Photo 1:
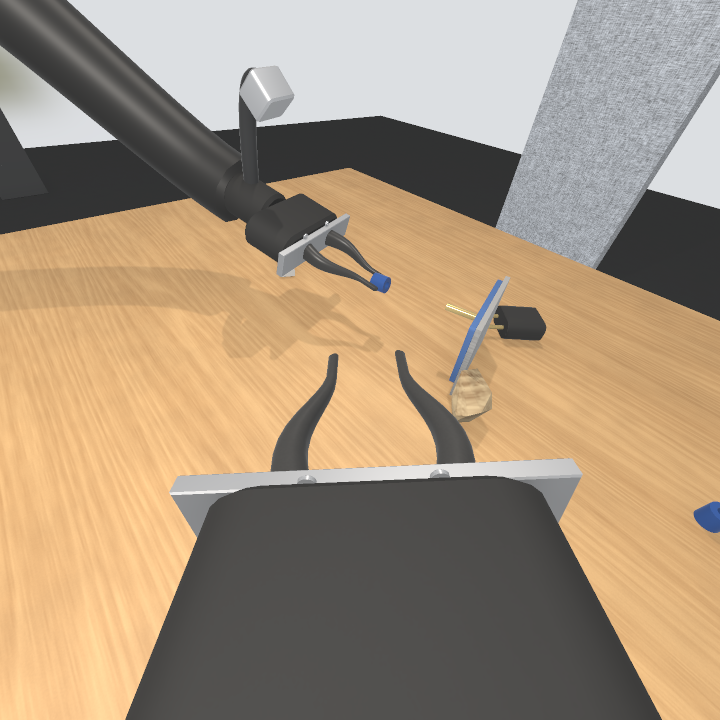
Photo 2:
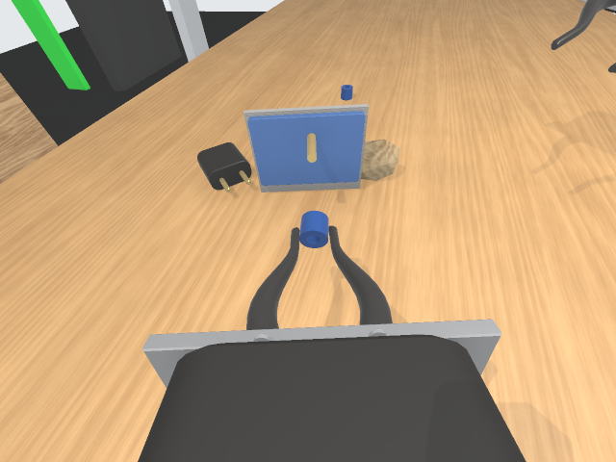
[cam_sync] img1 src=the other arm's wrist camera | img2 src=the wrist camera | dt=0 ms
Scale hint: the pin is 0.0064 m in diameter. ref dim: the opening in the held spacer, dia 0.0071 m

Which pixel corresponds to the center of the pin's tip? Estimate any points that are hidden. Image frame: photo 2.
(311, 158)

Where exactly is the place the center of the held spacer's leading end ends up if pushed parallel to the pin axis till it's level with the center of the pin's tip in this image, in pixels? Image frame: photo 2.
(313, 159)

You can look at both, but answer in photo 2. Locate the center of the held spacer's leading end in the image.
(315, 219)

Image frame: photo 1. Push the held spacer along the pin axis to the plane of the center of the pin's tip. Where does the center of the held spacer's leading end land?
(445, 307)

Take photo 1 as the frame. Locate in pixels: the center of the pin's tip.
(446, 306)

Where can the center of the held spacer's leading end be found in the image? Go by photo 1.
(386, 285)

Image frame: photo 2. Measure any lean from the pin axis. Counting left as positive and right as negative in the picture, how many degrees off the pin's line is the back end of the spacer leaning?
4°

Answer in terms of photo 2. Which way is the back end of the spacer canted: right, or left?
It's canted left.

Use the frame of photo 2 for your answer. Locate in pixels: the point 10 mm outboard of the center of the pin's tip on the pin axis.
(312, 167)

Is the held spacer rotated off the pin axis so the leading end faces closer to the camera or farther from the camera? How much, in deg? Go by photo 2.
3 deg closer

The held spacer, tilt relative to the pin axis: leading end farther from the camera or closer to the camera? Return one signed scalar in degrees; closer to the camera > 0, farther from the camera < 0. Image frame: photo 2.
3

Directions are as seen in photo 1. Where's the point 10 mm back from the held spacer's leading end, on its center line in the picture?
(377, 282)

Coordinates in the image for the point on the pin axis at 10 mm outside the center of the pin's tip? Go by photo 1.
(435, 302)

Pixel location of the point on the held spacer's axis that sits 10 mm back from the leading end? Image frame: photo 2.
(314, 233)

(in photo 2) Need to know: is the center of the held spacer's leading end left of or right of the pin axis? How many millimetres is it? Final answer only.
1.0 mm right
